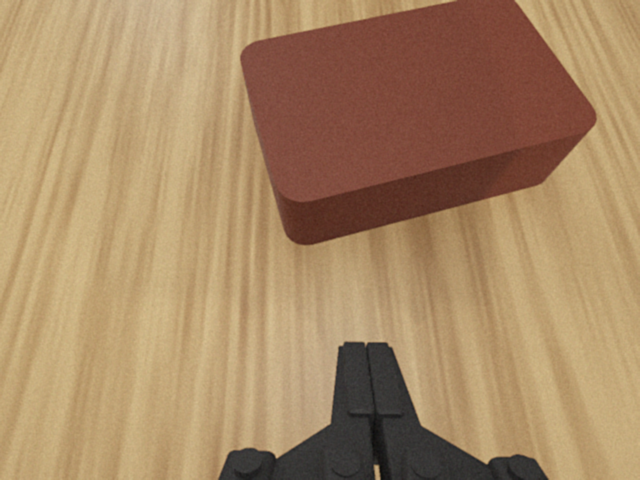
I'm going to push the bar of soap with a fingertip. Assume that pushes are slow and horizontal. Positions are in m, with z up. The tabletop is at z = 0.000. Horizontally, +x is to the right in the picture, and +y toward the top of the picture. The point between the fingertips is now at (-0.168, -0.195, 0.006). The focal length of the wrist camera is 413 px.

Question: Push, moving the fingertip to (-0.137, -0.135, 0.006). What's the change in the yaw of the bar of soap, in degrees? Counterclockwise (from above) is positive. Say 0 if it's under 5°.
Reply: 20

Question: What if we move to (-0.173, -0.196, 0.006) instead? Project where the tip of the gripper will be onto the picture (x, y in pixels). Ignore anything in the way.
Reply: (341, 371)
